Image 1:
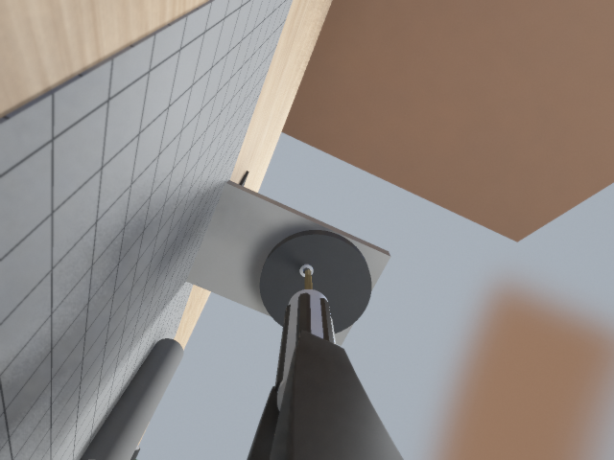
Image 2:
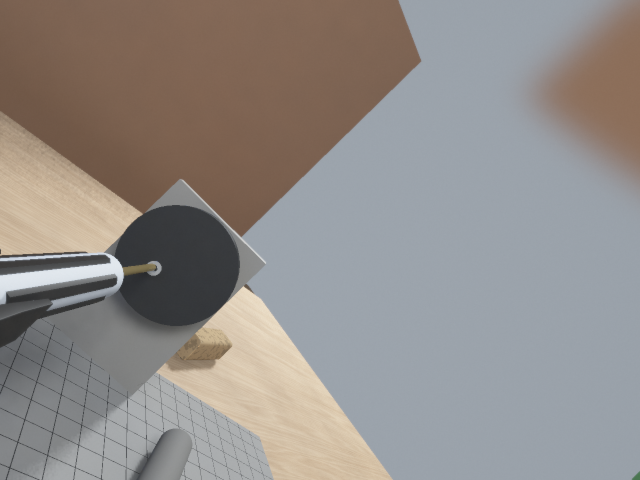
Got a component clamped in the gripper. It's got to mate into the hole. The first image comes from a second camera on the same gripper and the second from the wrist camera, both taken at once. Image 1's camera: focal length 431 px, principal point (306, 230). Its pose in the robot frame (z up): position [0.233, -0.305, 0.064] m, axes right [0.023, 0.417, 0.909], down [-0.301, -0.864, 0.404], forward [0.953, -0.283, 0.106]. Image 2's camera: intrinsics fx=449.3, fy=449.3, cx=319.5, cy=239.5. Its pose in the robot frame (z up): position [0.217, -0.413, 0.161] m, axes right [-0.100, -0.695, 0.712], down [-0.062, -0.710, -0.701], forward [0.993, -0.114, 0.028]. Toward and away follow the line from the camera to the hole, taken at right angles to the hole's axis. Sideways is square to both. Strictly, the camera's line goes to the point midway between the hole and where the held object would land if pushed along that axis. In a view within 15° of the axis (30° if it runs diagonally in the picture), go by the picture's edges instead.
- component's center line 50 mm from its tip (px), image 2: (104, 274)
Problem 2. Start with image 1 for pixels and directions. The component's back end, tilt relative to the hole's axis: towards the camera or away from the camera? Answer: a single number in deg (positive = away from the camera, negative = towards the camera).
-7
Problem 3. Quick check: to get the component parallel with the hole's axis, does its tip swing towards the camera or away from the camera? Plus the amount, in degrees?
towards, 7°
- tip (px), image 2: (152, 266)
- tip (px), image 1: (308, 272)
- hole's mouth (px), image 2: (153, 268)
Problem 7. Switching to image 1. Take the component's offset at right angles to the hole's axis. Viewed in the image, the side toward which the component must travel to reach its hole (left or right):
Left
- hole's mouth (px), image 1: (306, 271)
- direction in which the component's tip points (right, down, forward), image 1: [0.00, -0.19, 0.98]
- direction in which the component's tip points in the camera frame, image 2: [0.00, 0.00, 1.00]
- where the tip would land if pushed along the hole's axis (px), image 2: (153, 266)
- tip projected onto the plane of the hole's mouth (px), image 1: (308, 270)
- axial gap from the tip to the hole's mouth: 2.1 mm
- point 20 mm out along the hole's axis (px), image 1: (305, 286)
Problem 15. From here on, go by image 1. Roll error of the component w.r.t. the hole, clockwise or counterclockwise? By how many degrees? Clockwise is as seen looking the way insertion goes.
Hard to tell from this view: probably between 8° clockwise and 25° counterclockwise. I'd look again from closer, or from another side.
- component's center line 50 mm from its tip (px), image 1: (308, 306)
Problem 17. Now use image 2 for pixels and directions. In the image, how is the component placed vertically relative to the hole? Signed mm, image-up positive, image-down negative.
+0.8 mm
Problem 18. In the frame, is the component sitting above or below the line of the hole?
Above
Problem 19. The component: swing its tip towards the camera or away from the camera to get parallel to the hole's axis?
away
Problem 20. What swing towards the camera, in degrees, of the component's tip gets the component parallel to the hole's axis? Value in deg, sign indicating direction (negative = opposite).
-4
